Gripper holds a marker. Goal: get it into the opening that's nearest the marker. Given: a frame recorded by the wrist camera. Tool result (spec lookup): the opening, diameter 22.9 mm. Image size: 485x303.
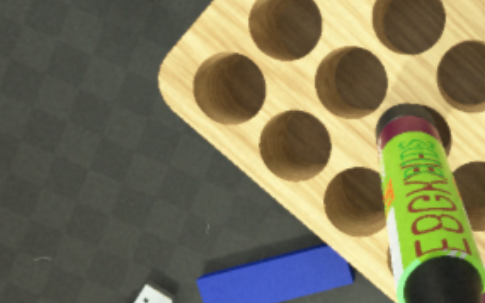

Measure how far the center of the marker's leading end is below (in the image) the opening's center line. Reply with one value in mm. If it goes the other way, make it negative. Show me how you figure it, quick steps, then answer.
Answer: Leading end at (405, 130), opening at (415, 140)
Gap along the axis ≈ 2.7 mm
Pushed straight in, it lands at (406, 129)
Its miss has a component of 10.4 px up in the image
Scale that way ≈ 3.16 px/mm
Offset = 10.4 / 3.16 = 3.3 mm
Answer: -3.3
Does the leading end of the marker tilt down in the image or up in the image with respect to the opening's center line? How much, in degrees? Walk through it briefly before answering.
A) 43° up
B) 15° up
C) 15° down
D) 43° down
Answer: Leading end at (405, 130)
50 mm back along its center line: (422, 204)
If it were straight, that would be at (391, 152)
The difference has a component of 53.5 px down in the image
At about 4.03 px/mm, that's 53.5 / 4.03 = 13.3 mm
Its back end leans asin(13.3 / 50) = 15° that way, so its leading end points up in the image
Answer: B
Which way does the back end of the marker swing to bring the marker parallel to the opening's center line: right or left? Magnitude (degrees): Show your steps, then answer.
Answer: Leading end at (405, 130)
50 mm back along its center line: (422, 204)
If it were straight, that would be at (391, 152)
The difference has a component of 30.6 px right
At about 4.09 px/mm, that's 30.6 / 4.09 = 7.5 mm
Its back end leans asin(7.5 / 50) = 9° that way, so its leading end points left
Answer: 9° left
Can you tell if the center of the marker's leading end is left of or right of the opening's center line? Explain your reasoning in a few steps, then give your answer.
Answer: Leading end at (405, 130), opening at (415, 140)
Gap along the axis ≈ 2.7 mm
Pushed straight in, it lands at (406, 129)
Its miss has a component of 9.4 px left
Scale that way ≈ 3.18 px/mm
Offset = 9.4 / 3.18 = 3.0 mm
Answer: Left
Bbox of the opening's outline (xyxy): [379, 104, 451, 175]
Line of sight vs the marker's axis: 22°
